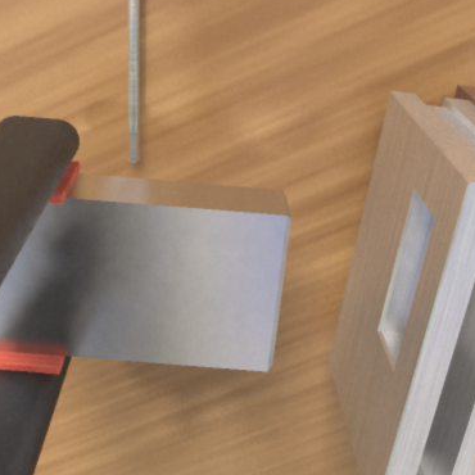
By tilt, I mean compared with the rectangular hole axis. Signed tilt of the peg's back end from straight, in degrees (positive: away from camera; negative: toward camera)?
+3°

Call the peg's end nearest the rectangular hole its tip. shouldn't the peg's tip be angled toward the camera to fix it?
no

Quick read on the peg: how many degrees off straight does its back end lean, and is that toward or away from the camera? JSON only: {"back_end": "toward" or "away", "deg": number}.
{"back_end": "away", "deg": 3}

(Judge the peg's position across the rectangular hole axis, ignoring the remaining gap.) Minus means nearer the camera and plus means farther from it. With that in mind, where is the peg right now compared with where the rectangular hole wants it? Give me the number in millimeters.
-6 mm

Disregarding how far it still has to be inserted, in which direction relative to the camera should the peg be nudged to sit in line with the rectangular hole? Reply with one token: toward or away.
away

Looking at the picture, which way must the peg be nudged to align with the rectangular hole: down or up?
Up
